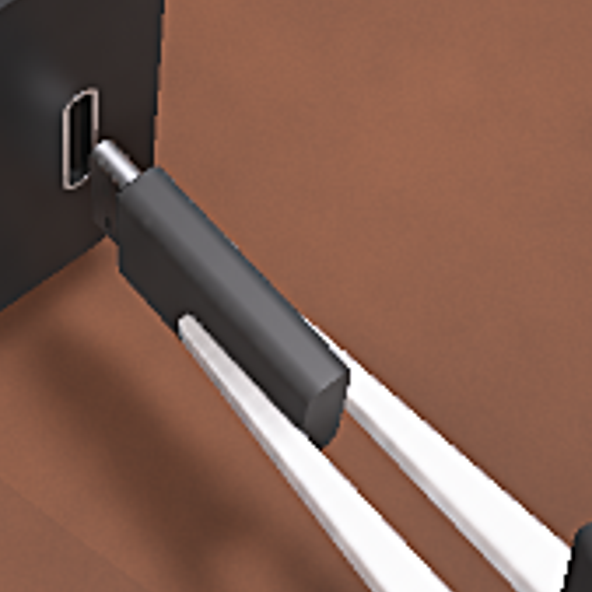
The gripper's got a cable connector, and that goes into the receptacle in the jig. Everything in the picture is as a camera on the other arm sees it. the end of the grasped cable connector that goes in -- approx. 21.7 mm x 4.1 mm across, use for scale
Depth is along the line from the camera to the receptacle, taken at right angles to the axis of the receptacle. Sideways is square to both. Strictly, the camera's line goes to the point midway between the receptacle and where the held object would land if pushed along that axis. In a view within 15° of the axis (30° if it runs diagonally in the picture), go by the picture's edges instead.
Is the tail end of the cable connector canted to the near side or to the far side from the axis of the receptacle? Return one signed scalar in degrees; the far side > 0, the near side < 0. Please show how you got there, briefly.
Leading end at (101, 180)
30 mm back along its center line: (237, 328)
If it were straight, that would be at (237, 328)
The difference has a component of 0.0 px to the near side
At about 2.13 px/mm, that's 0.0 / 2.13 = 0.0 mm
Its tail end leans asin(0.0 / 30) = 0° that way
So: 0
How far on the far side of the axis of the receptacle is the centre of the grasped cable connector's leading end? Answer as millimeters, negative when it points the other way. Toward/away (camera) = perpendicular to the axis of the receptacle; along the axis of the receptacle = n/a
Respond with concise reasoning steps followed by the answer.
Leading end at (101, 180), receptacle at (80, 140)
Gap along the axis ≈ 3.6 mm
Pushed straight in, it lands at (85, 163)
Its miss has a component of 20.7 px to the far side
Scale that way ≈ 2.89 px/mm
Offset = 20.7 / 2.89 = 7.2 mm
So: 7.2
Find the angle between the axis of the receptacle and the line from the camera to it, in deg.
65
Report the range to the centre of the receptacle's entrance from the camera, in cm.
24.9 cm
